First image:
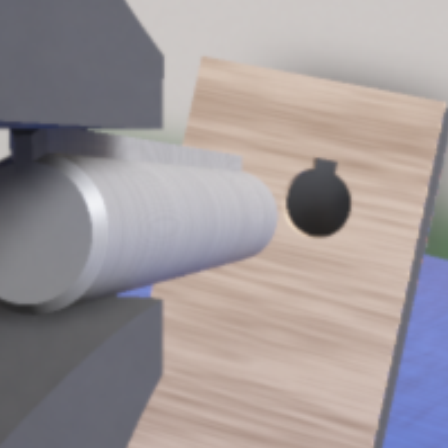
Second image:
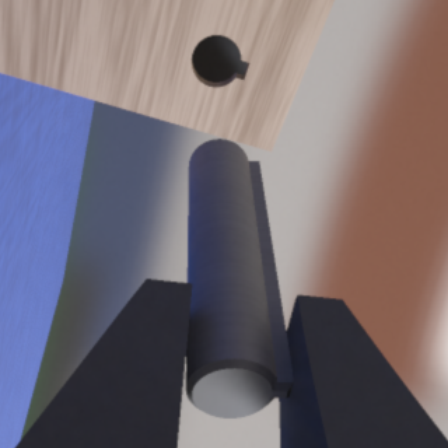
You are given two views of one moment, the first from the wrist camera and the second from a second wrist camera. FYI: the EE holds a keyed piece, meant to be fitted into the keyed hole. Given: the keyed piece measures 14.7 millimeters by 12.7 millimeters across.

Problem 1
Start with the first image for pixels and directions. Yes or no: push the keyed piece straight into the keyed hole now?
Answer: No. Twist the keyed piece 16° clockwise, as seen from its rear end. Move the keyed piece 1.1 mm right and 1.2 mm up in the image. Then slide it straight in.

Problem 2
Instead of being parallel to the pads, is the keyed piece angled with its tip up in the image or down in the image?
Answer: down
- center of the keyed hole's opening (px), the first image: [316, 203]
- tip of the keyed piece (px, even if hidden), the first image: [235, 215]
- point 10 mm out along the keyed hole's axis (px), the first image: [307, 203]
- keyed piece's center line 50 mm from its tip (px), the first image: [87, 227]
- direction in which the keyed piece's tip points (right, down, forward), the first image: [0.23, 0.05, 0.97]
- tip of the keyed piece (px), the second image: [218, 165]
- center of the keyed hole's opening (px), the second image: [216, 62]
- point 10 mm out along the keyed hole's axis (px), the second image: [217, 76]
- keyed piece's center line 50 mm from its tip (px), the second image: [228, 335]
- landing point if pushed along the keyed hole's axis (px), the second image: [212, 57]
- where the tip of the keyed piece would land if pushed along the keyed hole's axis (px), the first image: [311, 209]
